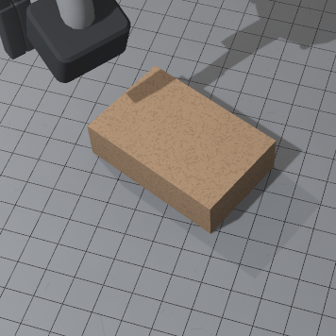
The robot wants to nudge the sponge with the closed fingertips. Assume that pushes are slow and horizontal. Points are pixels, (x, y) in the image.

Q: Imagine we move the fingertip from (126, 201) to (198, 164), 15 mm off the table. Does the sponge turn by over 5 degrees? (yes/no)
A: yes
